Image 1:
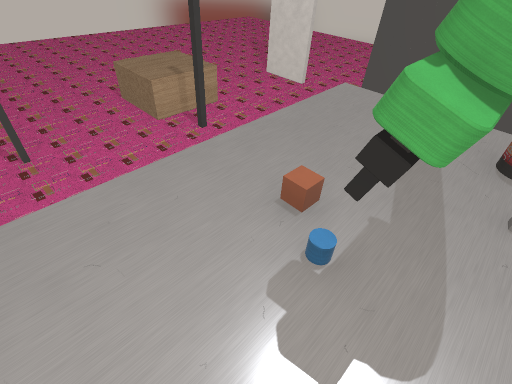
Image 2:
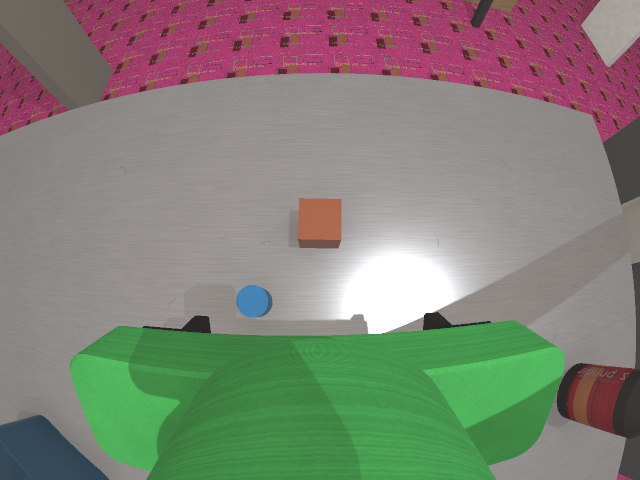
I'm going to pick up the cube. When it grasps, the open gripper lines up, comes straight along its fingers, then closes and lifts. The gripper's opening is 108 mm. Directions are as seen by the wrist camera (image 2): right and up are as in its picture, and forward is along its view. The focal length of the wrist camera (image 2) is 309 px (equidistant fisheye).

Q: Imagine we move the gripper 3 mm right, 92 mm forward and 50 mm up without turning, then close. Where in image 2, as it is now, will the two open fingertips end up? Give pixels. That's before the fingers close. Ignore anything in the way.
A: [252, 232] and [389, 230]

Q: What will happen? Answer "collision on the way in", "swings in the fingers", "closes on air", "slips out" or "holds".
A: holds

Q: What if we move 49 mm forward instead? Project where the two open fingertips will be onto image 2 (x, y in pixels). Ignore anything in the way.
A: [236, 306] and [398, 304]

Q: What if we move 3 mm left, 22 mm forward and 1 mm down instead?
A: [219, 317] and [406, 315]

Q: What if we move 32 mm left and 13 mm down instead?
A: [159, 343] and [360, 349]

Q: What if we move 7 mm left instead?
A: [199, 325] and [409, 323]
